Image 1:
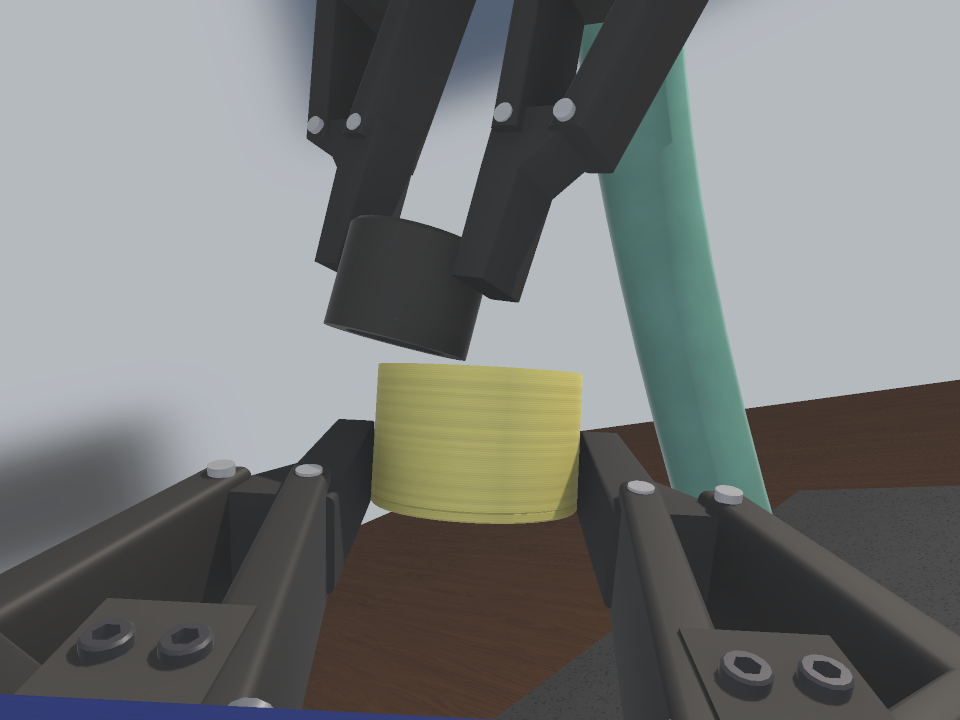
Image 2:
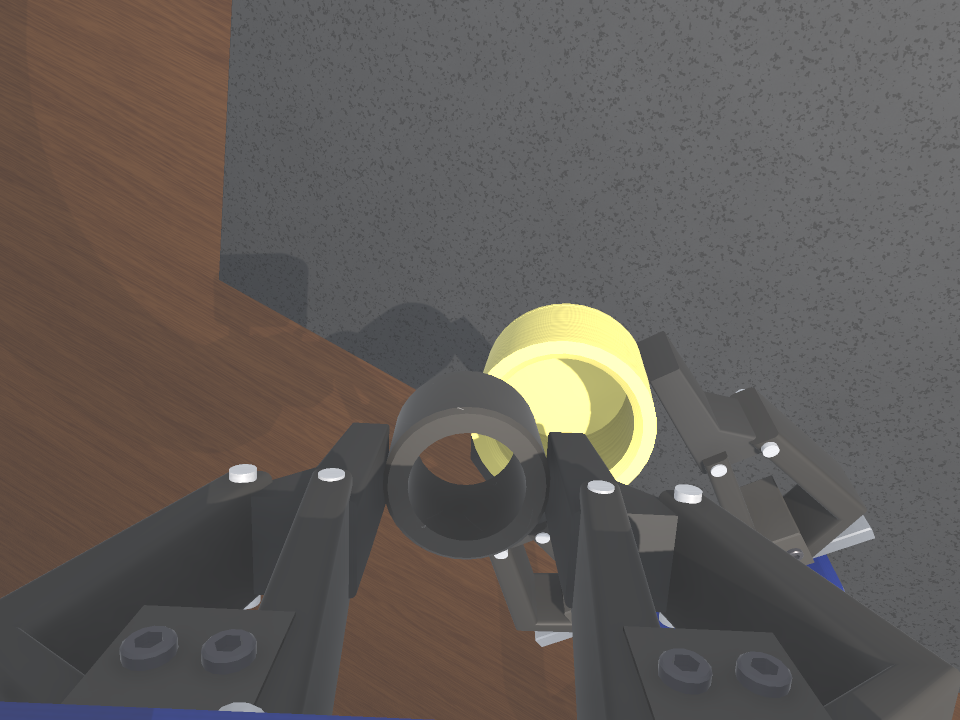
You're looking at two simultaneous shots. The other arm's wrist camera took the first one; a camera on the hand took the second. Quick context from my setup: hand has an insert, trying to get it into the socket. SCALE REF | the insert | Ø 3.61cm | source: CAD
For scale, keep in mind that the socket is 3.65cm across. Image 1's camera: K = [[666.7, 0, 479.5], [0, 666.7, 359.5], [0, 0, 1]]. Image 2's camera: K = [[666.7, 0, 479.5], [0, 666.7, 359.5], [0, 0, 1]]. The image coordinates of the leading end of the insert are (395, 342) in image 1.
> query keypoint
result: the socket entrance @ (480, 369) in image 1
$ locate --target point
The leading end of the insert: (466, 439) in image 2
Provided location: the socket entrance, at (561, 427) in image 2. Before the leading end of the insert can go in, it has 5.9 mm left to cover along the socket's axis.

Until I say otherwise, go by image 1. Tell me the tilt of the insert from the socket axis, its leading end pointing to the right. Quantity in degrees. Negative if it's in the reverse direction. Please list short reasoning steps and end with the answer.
Leading end at (395, 342)
20 mm back along its center line: (415, 265)
If it were straight, that would be at (399, 262)
The difference has a component of 16.0 px to the right
At about 4.02 px/mm, that's 16.0 / 4.02 = 4.0 mm
Its rear end leans asin(4.0 / 20) = 12° that way, so its leading end points to the left
Answer: -12
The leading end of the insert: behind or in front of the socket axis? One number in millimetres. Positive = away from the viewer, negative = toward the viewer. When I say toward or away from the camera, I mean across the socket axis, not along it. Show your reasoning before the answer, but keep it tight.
Image 1: leading end at (395, 342), socket at (480, 369)
Image 2: leading end at (466, 439), socket at (561, 427)
Let g be the gap along the axis, d the offset away from image 1's camera, and s the offset to the right in image 1
s ≈ -20.8 mm
In image 1 it looks 5.6 mm out along the axis: 1.0 g - 0.03 d = 5.6
In image 2 it looks 4.6 mm out along the axis: 0.47 g - 0.73 d - 0.5 s = 4.6
Solving: g = 6.0 mm, d = 11.8 mm
Answer: 11.8
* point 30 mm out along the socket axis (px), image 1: (487, 241)
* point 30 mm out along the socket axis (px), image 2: (557, 493)
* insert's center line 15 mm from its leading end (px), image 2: (466, 464)
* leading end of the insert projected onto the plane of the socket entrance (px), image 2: (469, 428)
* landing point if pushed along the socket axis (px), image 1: (394, 366)
